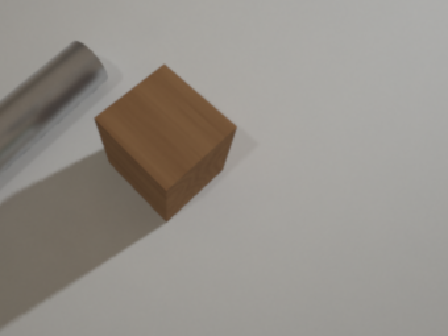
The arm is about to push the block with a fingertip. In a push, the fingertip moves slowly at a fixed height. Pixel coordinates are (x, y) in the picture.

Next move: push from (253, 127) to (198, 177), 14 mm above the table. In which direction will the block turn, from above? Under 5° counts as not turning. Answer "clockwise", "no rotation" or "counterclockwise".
clockwise
